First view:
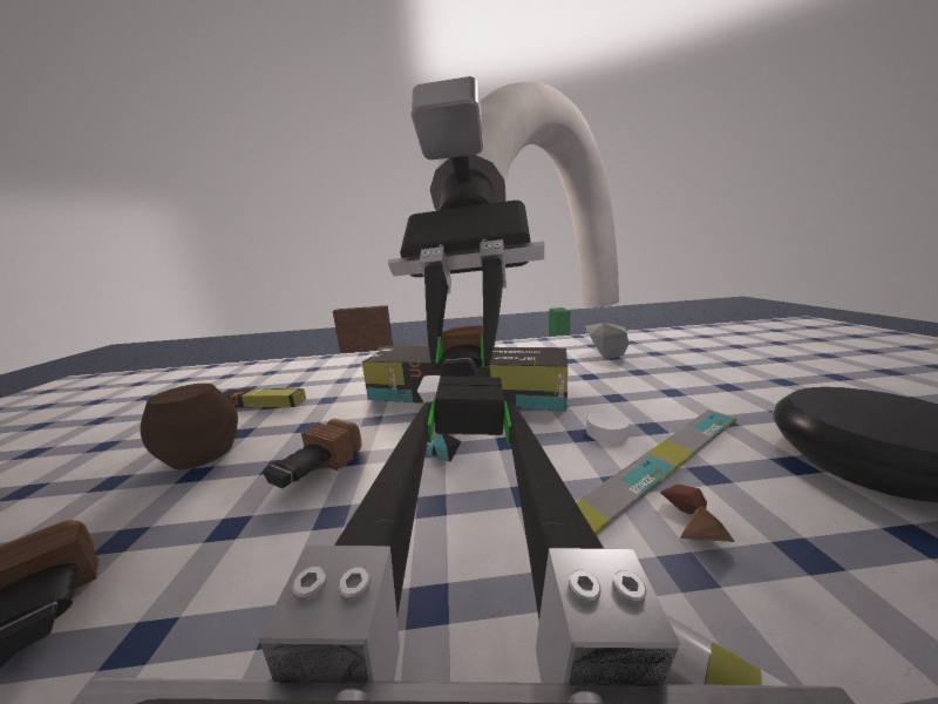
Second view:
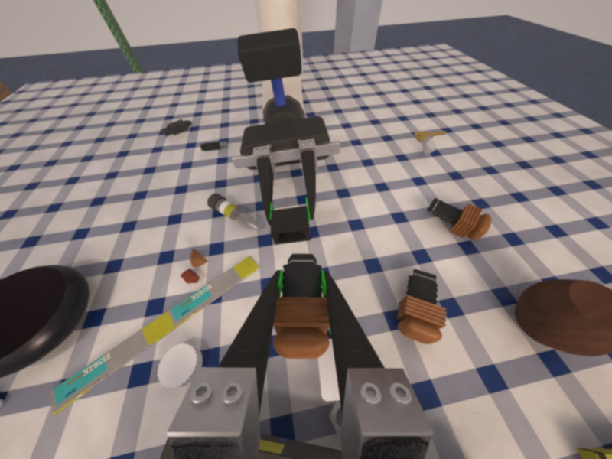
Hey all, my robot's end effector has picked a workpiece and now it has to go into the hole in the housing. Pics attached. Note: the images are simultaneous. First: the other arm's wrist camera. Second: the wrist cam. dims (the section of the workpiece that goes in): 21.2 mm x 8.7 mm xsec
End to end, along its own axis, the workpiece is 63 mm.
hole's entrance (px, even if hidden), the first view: (470, 392)
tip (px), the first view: (457, 369)
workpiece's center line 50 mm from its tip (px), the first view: (466, 344)
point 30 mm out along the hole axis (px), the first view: (471, 368)
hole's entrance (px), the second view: (291, 236)
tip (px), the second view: (302, 256)
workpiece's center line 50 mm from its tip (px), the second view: (301, 331)
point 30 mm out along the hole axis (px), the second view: (292, 269)
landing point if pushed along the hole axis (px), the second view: (300, 232)
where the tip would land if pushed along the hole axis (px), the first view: (454, 387)

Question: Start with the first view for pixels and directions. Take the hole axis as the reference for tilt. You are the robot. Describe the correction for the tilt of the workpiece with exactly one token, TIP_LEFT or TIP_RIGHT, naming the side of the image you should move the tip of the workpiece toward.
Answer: TIP_RIGHT

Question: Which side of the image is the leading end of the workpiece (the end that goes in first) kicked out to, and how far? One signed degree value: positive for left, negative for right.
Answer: 5°

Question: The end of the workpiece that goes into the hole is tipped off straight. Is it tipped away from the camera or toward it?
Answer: toward

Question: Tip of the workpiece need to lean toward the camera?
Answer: No

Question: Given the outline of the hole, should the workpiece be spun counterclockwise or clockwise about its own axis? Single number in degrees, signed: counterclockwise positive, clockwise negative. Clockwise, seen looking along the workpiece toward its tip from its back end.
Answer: +7

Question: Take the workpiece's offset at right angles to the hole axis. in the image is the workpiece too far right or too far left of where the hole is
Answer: too far left

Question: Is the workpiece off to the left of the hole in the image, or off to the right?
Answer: It's off to the left.

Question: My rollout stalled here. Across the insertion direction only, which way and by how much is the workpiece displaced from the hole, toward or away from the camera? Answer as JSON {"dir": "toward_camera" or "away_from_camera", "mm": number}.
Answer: {"dir": "toward_camera", "mm": 2.2}

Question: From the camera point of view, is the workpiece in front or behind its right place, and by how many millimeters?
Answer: In front, 2.2 mm

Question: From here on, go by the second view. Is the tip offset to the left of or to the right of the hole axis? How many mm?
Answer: right, 7.5 mm
